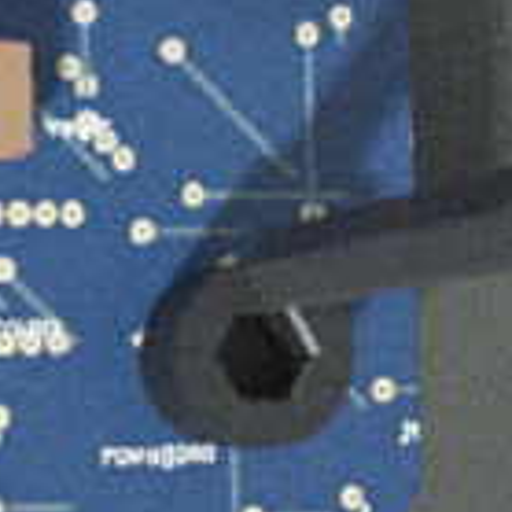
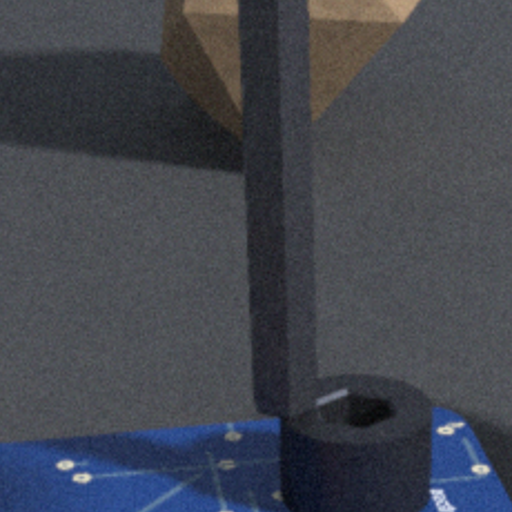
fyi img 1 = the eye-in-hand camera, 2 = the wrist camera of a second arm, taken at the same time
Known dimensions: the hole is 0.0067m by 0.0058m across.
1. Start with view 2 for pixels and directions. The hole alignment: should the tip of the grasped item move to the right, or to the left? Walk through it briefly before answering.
Tip at [285, 405], hole at [355, 407]
Gap along the axis ≈ 0.2 mm
Pushed straight in, it lands at [285, 407]
Its miss has a component of 70.3 px to the left
Scale that way ≈ 12.13 px/mm
Offset = 70.3 / 12.13 = 5.8 mm
=> Right

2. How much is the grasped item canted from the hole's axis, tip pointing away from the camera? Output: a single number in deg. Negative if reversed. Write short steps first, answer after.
If it were straight, the grasped item would be seen about 63° from end-on
It's seen about 63° from end-on
Its tail end leans 63 - 63 = 0°
=> 0

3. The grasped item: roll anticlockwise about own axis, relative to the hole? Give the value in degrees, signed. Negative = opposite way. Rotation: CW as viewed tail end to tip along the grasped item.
-2

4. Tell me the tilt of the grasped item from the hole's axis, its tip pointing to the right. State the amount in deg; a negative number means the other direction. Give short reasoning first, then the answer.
Tip at [285, 405]
30 mm back along its center line: [274, 51]
If it were straight, that would be at [279, 50]
The difference has a component of 5.1 px to the left
At about 13.25 px/mm, that's 5.1 / 13.25 = 0.4 mm
Its tail end leans asin(0.4 / 30) = 1° that way, so its tip points to the right
=> 1
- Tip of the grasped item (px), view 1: [283, 267]
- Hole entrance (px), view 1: [267, 353]
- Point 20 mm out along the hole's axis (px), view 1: [396, 343]
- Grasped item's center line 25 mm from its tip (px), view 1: [454, 232]
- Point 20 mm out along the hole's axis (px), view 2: [356, 178]
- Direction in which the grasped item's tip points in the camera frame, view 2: [0.02, 0.90, 0.44]
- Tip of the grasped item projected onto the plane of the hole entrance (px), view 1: [282, 267]
